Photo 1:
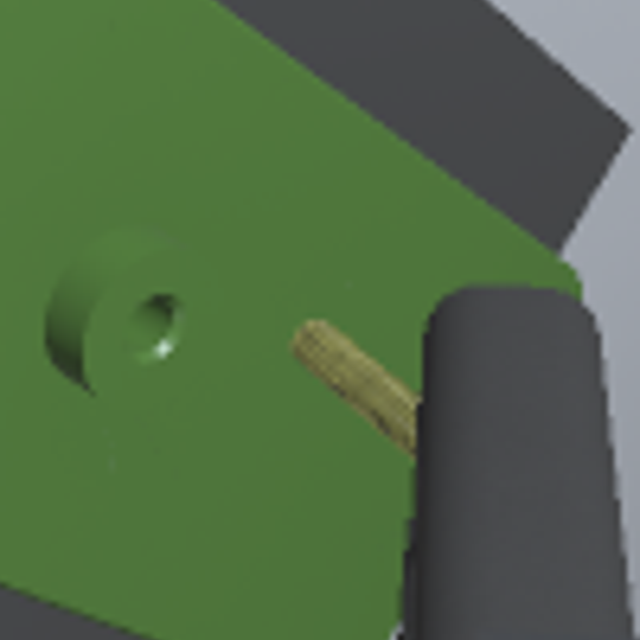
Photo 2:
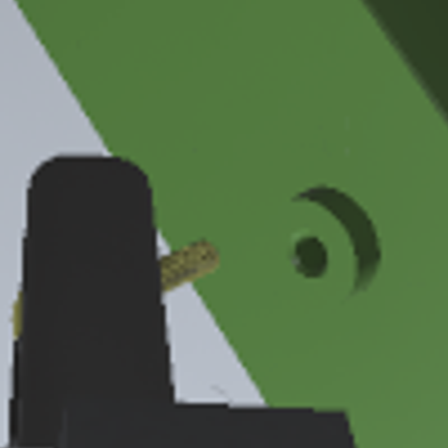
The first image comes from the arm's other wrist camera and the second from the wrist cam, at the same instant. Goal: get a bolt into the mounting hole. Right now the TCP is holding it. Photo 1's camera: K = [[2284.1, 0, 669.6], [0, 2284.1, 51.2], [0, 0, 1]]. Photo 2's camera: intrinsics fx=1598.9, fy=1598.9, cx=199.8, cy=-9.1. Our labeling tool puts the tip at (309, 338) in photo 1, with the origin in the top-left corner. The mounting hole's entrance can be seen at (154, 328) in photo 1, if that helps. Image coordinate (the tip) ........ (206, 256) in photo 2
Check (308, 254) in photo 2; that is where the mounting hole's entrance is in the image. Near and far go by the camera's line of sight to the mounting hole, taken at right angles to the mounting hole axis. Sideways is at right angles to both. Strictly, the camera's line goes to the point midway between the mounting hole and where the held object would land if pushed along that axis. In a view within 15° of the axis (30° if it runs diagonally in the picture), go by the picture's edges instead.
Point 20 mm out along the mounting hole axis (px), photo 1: (319, 429)
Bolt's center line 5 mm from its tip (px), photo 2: (182, 266)
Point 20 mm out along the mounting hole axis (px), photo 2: (202, 313)
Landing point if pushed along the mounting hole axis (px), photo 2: (253, 231)
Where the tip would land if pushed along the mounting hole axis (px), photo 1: (236, 296)
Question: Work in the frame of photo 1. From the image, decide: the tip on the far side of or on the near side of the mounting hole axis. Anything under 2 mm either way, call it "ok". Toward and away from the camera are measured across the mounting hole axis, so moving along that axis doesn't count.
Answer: Far side
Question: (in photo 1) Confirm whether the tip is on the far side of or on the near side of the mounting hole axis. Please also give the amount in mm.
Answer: 6.0 mm to the far side
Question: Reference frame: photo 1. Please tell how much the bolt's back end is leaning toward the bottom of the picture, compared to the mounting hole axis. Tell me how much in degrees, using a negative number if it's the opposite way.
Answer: 7
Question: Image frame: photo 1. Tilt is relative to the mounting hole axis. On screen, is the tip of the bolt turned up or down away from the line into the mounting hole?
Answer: up
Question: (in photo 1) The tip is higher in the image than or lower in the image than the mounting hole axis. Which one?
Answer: Higher
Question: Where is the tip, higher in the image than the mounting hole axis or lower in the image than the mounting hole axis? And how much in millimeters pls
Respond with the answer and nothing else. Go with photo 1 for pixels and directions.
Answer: 5.5 mm higher
